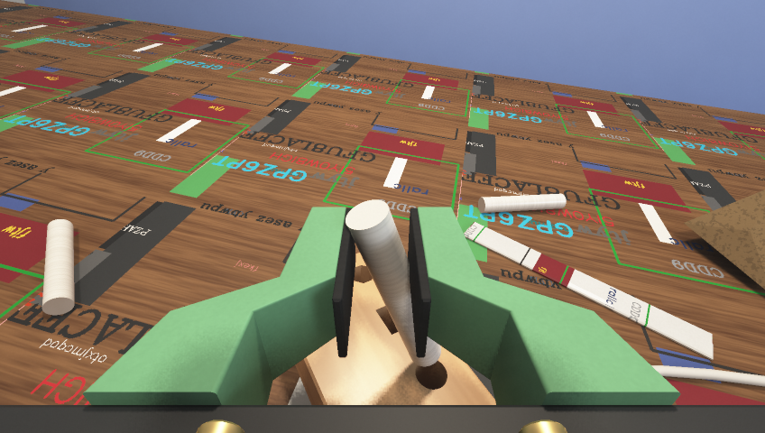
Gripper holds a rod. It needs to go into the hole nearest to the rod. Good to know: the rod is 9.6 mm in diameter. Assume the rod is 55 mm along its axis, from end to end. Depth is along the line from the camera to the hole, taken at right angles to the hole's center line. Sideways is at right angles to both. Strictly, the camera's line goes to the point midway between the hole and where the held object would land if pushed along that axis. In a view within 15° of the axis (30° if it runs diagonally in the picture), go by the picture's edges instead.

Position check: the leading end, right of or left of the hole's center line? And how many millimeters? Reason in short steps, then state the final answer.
Leading end at (425, 351), hole at (431, 373)
Gap along the axis ≈ 8.1 mm
Pushed straight in, it lands at (421, 364)
Its miss has a component of 11.8 px left
Scale that way ≈ 3.3 px/mm
Offset = 11.8 / 3.3 = 3.6 mm
Answer: left, 3.6 mm
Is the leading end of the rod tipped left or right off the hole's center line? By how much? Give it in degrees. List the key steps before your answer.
Leading end at (425, 351)
50 mm back along its center line: (374, 231)
If it were straight, that would be at (461, 225)
The difference has a component of 79.6 px left
At about 4.59 px/mm, that's 79.6 / 4.59 = 17.3 mm
Its back end leans asin(17.3 / 50) = 20° that way, so its leading end points right
Answer: right, 20°
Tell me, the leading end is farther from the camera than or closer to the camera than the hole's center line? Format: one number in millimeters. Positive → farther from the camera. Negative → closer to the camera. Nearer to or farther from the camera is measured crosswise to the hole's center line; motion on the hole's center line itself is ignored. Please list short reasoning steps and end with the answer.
Leading end at (425, 351), hole at (431, 373)
Gap along the axis ≈ 8.1 mm
Pushed straight in, it lands at (421, 364)
Its miss has a component of 4.1 px farther from the camera
Scale that way ≈ 2.94 px/mm
Offset = 4.1 / 2.94 = 1.4 mm
Answer: 1.4
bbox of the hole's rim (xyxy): [415, 358, 447, 389]
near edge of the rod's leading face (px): (421, 366)
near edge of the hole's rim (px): (426, 388)
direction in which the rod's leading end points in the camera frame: [0.30, 0.75, 0.59]
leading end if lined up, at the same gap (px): (435, 359)
